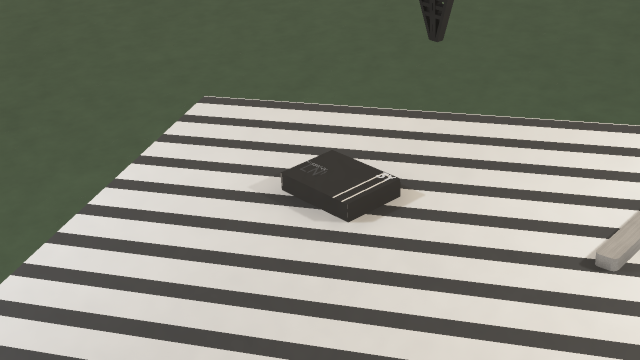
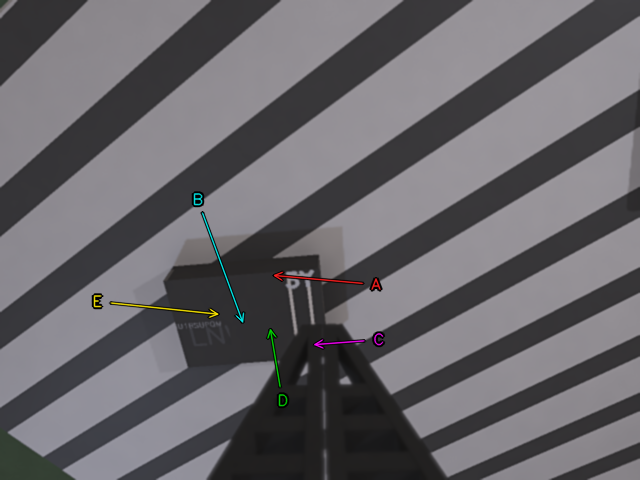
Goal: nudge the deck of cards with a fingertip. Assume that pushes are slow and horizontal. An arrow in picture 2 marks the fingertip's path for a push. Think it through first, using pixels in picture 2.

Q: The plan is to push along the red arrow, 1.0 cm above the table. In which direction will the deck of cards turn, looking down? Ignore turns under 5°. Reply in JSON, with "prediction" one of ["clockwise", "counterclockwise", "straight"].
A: Center of mass: (251, 312)
Path: (362, 283) to (274, 275)
Looking along the push, its line passes 2.8 cm right of the center of mass.
Pushing on the right turns it counterclockwise.
Answer: {"prediction": "counterclockwise"}
